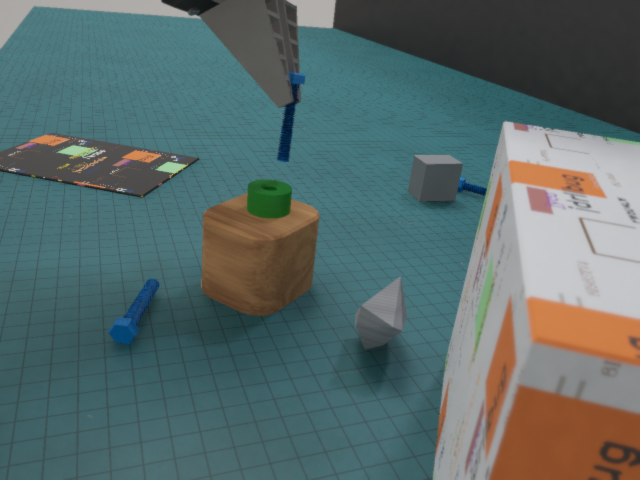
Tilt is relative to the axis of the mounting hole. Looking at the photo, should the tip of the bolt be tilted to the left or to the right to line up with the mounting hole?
To the right.

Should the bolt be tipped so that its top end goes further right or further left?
left

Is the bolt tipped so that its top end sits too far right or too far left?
right

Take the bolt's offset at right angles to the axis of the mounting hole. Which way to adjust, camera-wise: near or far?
Near.

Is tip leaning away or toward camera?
toward

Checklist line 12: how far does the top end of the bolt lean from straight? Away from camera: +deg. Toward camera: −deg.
10°

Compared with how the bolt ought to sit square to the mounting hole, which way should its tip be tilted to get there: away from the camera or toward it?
Away from the camera

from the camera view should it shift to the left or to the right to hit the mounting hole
to the left

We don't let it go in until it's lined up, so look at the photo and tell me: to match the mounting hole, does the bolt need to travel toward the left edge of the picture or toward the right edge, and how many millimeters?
Toward the left edge, 4.8 mm

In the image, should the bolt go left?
Yes
